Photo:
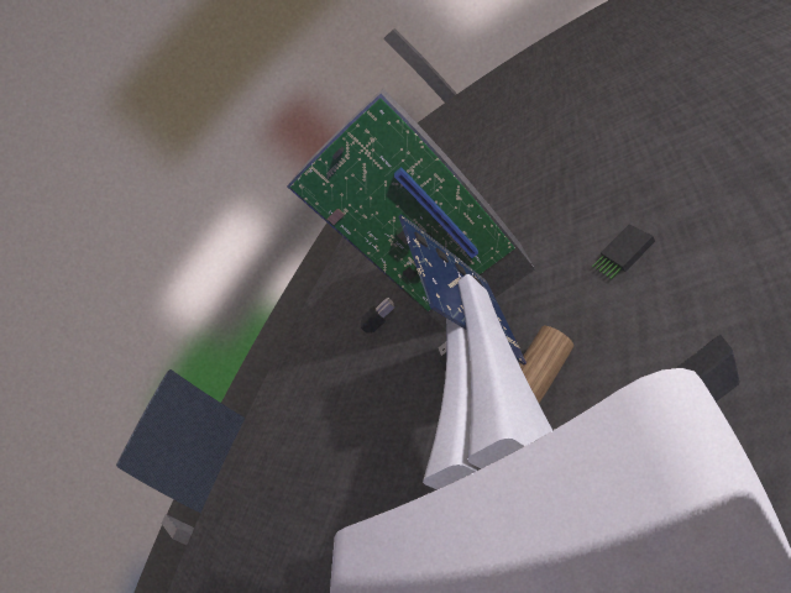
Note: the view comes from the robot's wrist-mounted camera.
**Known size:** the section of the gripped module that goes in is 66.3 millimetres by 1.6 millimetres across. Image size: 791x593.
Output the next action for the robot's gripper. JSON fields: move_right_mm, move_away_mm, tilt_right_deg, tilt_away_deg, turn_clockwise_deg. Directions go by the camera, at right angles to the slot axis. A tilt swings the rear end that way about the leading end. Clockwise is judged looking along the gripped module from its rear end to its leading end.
{"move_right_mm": 0.1, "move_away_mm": -0.2, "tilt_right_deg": -8, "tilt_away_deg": -13, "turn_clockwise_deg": 3}
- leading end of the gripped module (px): (447, 251)
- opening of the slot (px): (439, 216)
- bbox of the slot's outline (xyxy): [399, 175, 474, 254]
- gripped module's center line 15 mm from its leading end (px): (456, 271)
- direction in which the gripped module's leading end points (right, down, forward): [-0.19, -0.71, 0.68]
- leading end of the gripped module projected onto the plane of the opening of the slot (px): (438, 216)
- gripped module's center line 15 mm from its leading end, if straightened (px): (451, 267)
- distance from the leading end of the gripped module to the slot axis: 0.02 cm
